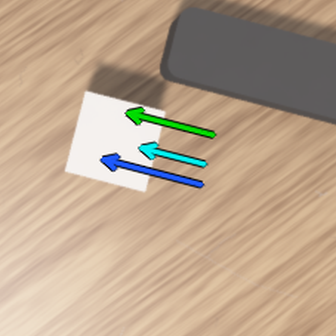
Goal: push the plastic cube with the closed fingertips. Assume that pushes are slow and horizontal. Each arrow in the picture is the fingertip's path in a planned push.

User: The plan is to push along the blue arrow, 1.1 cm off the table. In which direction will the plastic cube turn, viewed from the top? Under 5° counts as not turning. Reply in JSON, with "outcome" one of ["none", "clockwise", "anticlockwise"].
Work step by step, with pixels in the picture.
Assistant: The push goes from (200, 184) to (104, 159).
In the picture, it goes mostly left.
The center of mass is at (113, 139).
The push's line passes below the center of mass.
Pushing left, below the center of mass, turns it clockwise.
Answer: {"outcome": "clockwise"}
